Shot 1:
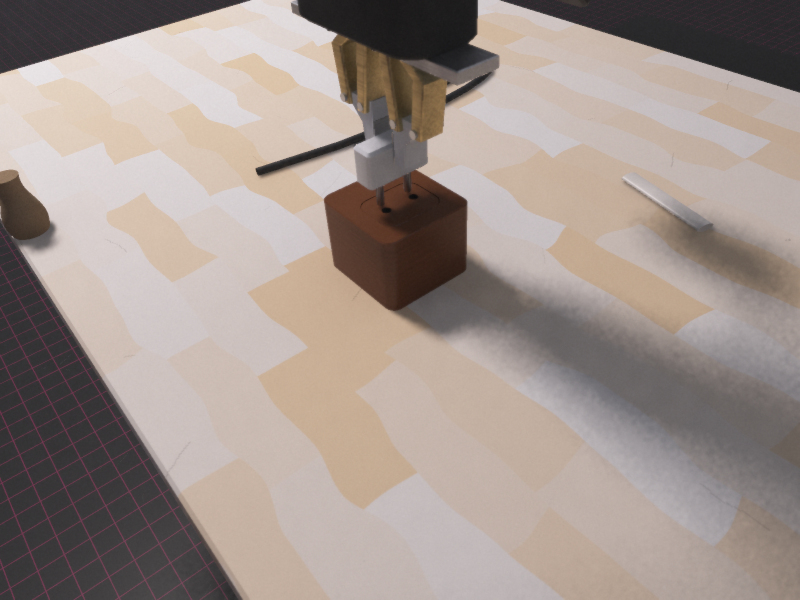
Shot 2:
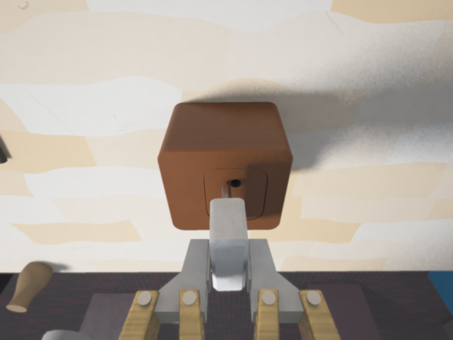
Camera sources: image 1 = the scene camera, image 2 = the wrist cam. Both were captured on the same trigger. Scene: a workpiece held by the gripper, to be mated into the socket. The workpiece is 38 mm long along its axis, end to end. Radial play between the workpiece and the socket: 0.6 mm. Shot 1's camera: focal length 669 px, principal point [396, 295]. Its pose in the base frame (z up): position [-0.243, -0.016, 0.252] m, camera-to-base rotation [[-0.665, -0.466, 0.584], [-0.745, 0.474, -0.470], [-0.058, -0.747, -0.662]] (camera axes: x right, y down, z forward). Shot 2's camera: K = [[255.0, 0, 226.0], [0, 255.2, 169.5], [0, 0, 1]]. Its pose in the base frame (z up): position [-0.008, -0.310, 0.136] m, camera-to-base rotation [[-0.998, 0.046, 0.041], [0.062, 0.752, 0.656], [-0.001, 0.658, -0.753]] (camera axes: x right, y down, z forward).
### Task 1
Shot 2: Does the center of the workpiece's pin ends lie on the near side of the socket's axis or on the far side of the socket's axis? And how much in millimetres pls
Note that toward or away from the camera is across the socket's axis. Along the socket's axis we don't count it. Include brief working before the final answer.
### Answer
Shot 2: tip at [226, 199], socket at [235, 196]
Shot 1: tip at [394, 197], socket at [400, 203]
Let g be the gap along the axis, d the offset away from shot 2's camera, and s the offset to the right in shot 2
s ≈ -4.6 mm
In shot 2 it looks 1.4 mm out along the axis: 0.73 g + 0.68 d + 0.02 s = 1.4
In shot 1 it looks 3.5 mm out along the axis: 0.83 g - 0.34 d - 0.44 s = 3.5
Solving: g = 1.9 mm, d = 0.2 mm
Final answer: far side, 0.2 mm
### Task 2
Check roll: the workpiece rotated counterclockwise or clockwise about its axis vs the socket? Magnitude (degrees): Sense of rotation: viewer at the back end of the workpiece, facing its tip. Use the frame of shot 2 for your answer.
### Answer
0 deg
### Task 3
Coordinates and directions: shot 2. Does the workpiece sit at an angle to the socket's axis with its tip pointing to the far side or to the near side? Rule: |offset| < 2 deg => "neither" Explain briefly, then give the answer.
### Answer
Tip at [226, 199]
30 mm back along its center line: [228, 253]
If it were straight, that would be at [226, 252]
The difference has a component of 0.5 px to the far side
At about 1.28 px/mm, that's 0.5 / 1.28 = 0.4 mm
Its back end leans asin(0.4 / 30) = 1° that way, so its tip points to the near side
Final answer: neither
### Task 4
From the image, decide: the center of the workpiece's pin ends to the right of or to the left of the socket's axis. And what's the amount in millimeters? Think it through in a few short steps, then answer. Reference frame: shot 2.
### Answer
Tip at [226, 199], socket at [235, 196]
Gap along the axis ≈ 1.9 mm
Pushed straight in, it lands at [226, 196]
Its miss has a component of 8.9 px left
Scale that way ≈ 1.94 px/mm
Offset = 8.9 / 1.94 = 4.6 mm
Final answer: left, 4.6 mm
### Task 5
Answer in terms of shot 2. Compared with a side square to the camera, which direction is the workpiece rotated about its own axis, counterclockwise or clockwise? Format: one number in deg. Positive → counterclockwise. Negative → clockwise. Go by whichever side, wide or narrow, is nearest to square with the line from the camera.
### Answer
-1
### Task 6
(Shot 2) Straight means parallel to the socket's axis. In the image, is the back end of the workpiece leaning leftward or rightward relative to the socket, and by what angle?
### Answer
Rightward, 2°
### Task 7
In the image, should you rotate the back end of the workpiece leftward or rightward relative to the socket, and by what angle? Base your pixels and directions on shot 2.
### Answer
Leftward, 2°
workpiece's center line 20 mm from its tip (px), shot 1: [392, 166]
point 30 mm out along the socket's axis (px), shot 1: [396, 155]
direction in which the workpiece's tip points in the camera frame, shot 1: [0.05, 0.73, 0.68]
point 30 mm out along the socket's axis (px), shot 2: [237, 248]
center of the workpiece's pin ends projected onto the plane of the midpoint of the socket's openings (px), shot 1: [394, 200]
